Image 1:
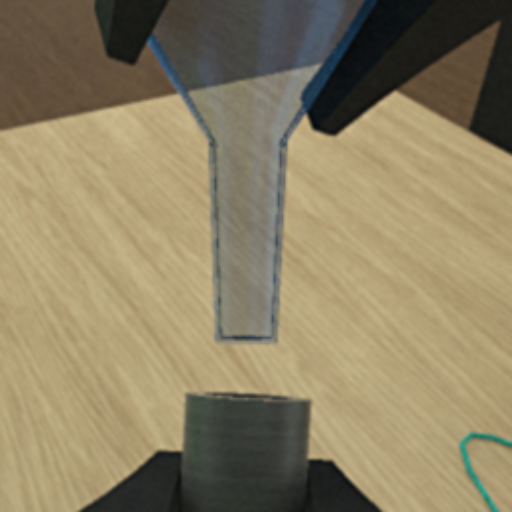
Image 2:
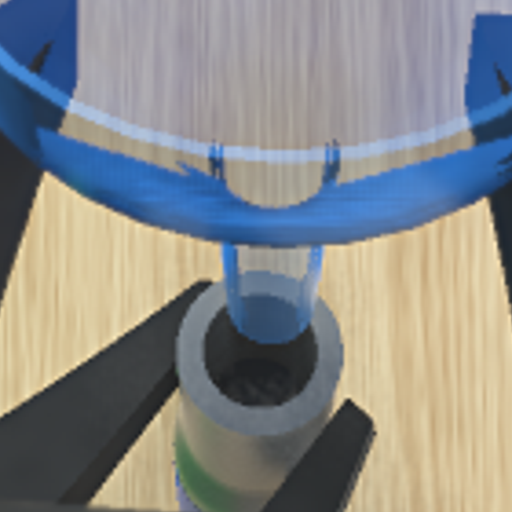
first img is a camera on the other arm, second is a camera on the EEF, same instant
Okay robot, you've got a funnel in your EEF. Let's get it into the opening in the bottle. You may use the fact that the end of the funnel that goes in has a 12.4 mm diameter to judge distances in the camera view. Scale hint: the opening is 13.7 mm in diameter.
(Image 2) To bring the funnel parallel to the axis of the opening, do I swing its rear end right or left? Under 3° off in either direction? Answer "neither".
neither

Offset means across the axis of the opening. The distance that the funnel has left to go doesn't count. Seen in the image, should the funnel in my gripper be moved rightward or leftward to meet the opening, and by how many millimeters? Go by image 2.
Leftward, 0.8 mm

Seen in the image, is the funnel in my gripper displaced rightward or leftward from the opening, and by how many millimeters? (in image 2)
Rightward, 0.8 mm

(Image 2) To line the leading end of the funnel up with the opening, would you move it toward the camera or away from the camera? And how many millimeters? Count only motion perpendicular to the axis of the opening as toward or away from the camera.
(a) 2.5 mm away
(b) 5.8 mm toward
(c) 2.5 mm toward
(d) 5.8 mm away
c

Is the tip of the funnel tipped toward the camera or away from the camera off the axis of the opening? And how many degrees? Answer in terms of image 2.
Toward, 3°

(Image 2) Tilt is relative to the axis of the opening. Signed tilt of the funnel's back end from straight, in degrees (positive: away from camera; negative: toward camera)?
+3°
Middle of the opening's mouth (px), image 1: [248, 395]
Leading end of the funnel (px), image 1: [246, 342]
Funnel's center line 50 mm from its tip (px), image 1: [248, 17]
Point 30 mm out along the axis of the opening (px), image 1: [259, 198]
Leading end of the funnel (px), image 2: [271, 302]
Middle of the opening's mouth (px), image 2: [260, 349]
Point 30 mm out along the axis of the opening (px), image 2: [267, 240]
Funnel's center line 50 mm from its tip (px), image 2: [277, 36]
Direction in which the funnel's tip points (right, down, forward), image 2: [0.00, 0.66, 0.75]
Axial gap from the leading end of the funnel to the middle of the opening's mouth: 8.2 mm
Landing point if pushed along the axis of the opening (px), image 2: [268, 329]
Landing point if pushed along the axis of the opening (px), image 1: [243, 394]

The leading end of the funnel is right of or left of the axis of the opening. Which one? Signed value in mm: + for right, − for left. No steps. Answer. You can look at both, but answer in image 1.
-0.8
